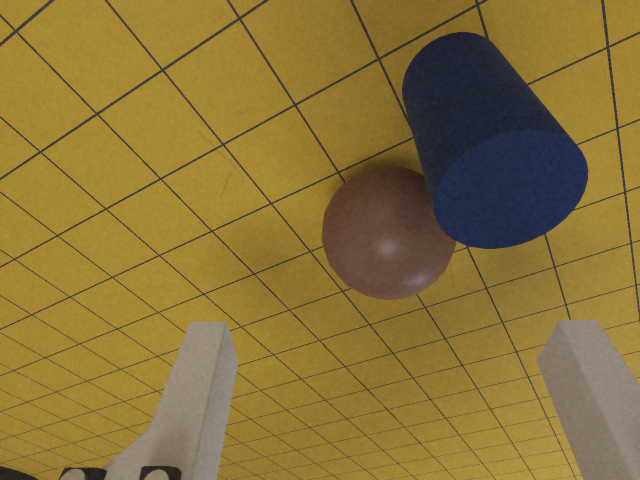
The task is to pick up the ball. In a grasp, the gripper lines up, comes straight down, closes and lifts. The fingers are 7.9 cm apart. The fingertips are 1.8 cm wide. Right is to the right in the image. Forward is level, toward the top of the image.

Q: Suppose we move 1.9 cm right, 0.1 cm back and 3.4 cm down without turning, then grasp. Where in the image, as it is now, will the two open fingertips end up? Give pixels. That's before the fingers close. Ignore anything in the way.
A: (310, 253) and (564, 251)

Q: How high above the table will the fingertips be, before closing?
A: 2.6 cm

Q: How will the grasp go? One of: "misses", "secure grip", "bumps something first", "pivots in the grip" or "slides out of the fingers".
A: secure grip

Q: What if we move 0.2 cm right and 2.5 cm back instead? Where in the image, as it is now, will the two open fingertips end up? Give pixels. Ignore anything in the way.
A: (249, 391) and (520, 392)

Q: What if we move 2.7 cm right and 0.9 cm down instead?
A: (337, 315) and (635, 313)

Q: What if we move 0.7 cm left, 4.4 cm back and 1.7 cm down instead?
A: (239, 371) and (464, 371)

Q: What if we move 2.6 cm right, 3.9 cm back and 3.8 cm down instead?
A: (331, 318) and (541, 317)

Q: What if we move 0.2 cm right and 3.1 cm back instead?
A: (252, 400) and (514, 401)

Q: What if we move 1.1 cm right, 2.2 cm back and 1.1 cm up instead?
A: (276, 425) and (573, 427)
